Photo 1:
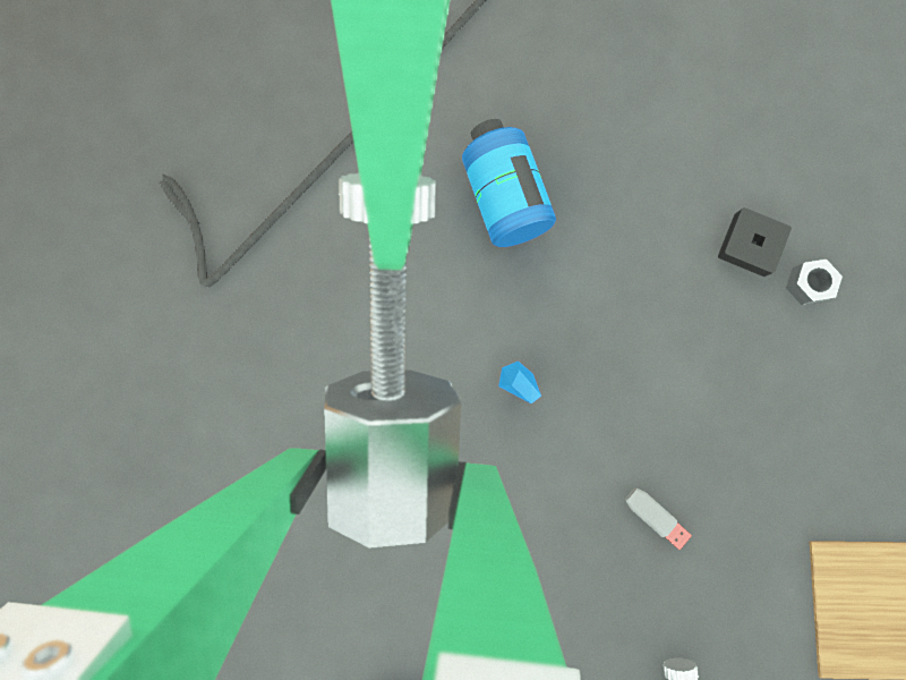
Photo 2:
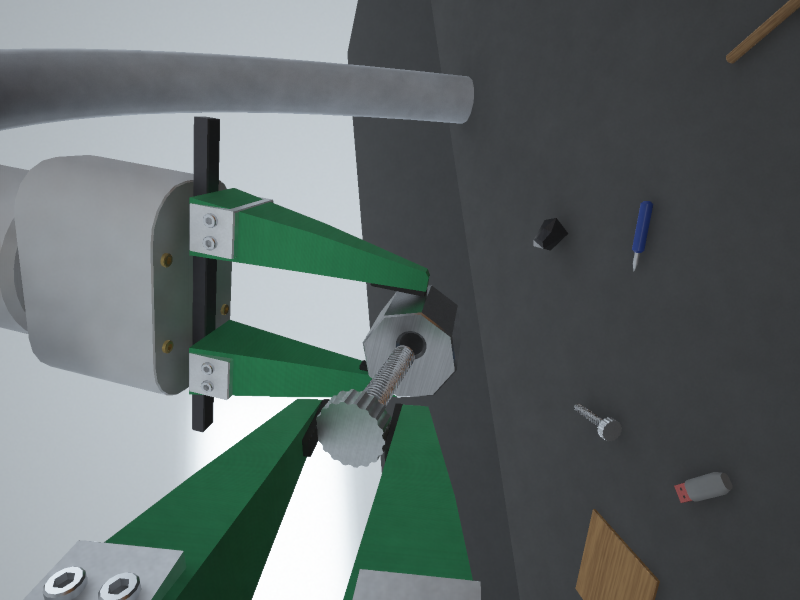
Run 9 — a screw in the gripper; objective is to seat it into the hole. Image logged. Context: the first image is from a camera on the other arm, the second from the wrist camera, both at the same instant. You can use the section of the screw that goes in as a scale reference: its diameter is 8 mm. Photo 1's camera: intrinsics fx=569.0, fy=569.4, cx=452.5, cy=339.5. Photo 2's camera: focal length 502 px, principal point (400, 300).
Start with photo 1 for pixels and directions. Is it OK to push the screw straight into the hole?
Not yet. Tilt the screw's rear end 7 degrees further from the camera, pivoting on its tip. Shift the screw 3.4 mm to the left and 2.5 mm further from the camera. Then slide it straight in.
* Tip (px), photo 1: (388, 392)
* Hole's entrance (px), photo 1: (373, 391)
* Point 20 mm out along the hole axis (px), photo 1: (373, 310)
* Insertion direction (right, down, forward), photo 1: [-0.04, 0.95, 0.30]
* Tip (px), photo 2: (404, 355)
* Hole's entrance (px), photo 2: (411, 345)
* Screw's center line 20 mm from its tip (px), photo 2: (385, 382)
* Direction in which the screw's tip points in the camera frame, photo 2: [0.29, -0.32, 0.90]
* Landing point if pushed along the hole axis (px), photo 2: (404, 354)
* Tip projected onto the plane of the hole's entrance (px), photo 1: (388, 395)
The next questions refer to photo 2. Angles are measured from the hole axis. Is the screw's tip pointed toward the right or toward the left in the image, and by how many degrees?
Toward the right, 7°
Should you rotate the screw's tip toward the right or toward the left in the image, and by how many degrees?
Toward the left, 7°
